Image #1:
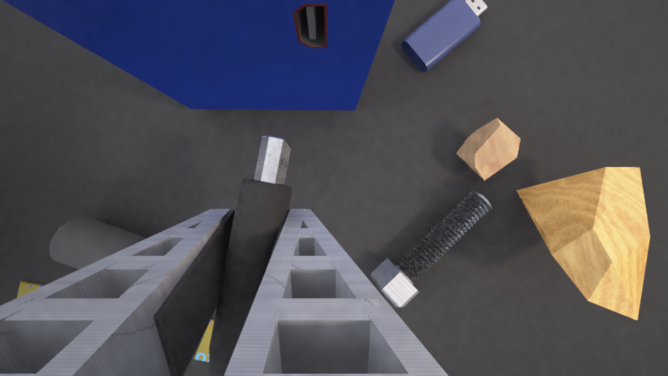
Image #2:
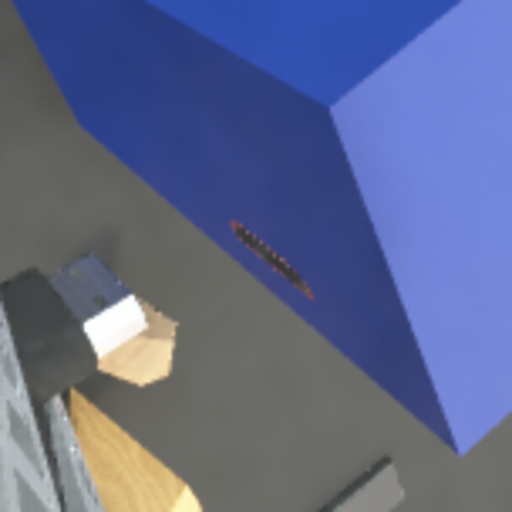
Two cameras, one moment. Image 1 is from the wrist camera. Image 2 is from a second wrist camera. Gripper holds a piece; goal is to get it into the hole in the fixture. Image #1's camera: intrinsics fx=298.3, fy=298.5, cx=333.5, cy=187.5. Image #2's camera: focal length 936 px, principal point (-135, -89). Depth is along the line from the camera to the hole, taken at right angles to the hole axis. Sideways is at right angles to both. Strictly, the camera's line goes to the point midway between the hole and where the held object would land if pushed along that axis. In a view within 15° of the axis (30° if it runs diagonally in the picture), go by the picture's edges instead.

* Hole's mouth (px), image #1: (311, 28)
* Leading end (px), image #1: (277, 141)
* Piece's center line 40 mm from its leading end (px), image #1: (242, 326)
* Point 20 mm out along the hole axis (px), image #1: (311, 133)
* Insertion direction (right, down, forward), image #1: [0.00, -1.00, 0.00]
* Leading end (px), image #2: (116, 283)
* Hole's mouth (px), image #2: (268, 255)
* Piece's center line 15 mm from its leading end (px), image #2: (29, 335)
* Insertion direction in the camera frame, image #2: [0.81, -0.57, 0.14]
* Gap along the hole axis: 2.06 cm
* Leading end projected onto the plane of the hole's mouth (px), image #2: (222, 197)
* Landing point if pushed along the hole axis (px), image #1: (277, 44)
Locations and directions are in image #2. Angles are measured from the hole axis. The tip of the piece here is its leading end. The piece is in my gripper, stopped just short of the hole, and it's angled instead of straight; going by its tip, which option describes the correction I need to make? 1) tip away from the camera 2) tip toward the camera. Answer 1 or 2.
2
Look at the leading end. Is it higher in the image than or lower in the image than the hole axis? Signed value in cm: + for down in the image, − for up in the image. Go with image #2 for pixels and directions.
-0.98
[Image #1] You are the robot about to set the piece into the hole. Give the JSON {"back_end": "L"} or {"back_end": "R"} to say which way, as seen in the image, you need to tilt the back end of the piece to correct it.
{"back_end": "R"}
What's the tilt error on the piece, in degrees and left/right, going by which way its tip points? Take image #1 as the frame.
11° right
